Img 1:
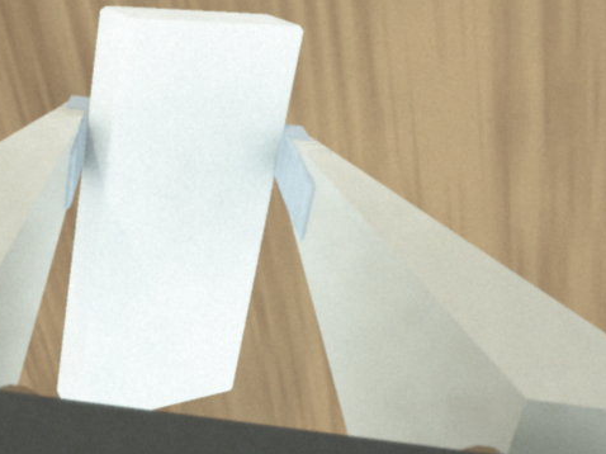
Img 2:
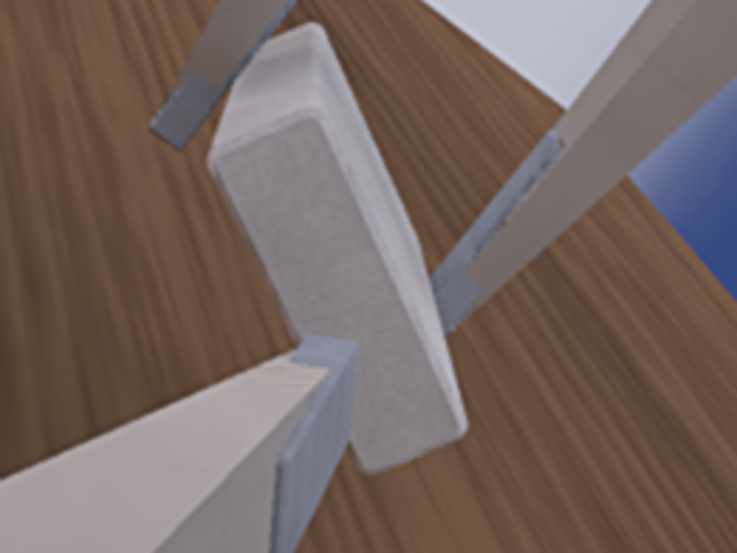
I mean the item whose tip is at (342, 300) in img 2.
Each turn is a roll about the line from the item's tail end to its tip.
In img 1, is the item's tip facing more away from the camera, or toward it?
away
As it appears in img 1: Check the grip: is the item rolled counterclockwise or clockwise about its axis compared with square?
counterclockwise
